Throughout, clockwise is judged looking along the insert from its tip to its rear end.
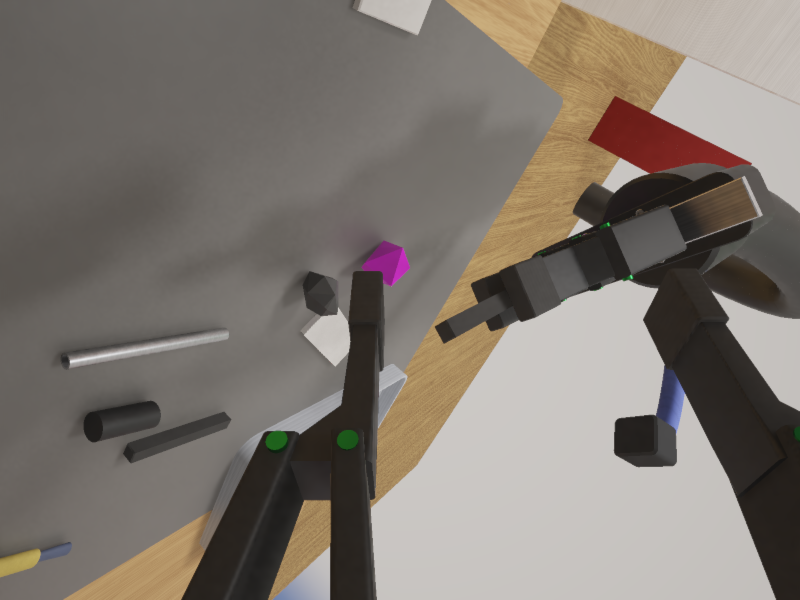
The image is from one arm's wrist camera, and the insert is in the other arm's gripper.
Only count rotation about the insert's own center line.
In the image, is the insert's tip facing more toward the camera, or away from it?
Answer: toward
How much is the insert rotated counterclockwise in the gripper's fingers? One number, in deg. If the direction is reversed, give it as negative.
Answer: +6
